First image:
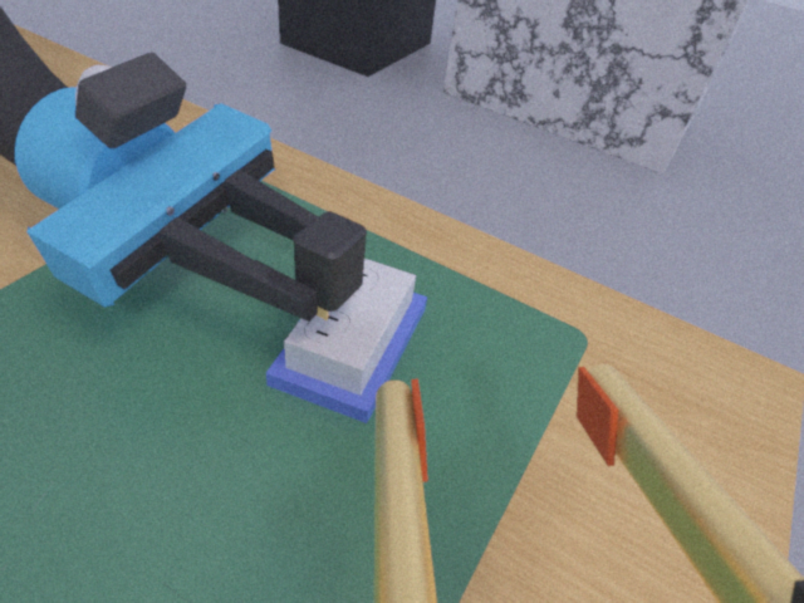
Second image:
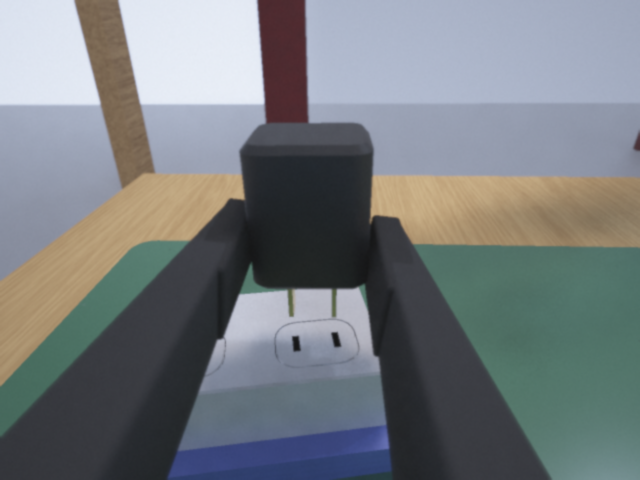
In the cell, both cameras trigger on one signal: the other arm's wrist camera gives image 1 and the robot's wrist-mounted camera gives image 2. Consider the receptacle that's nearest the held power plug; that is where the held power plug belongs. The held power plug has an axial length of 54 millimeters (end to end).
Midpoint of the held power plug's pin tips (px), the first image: [329, 311]
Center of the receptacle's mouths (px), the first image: [327, 325]
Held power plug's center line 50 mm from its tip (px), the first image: [330, 238]
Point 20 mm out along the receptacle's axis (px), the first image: [327, 300]
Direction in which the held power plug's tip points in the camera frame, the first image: [-0.12, 0.71, 0.69]
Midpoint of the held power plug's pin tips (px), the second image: [313, 311]
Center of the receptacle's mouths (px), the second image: [316, 341]
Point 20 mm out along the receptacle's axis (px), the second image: [315, 289]
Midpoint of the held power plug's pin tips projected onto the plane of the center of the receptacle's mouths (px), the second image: [314, 340]
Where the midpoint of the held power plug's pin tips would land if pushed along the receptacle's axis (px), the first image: [329, 325]
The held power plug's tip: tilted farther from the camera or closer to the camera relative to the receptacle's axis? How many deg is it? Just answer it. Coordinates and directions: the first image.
0°
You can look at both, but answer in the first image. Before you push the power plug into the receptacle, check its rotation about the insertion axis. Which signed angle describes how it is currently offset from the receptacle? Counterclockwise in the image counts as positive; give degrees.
-9°
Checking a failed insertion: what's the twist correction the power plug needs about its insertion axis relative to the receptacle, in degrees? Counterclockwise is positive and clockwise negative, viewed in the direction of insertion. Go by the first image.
9°
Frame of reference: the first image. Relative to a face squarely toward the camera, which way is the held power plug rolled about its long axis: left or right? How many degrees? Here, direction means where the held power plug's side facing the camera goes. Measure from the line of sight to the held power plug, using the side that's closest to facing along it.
Left, 34°
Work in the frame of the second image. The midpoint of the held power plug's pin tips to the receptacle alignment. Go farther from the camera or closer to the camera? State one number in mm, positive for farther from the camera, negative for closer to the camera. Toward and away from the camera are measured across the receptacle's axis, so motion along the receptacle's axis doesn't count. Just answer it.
-0.6
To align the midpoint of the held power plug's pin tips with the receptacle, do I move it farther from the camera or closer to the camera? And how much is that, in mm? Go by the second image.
Closer, 0.6 mm
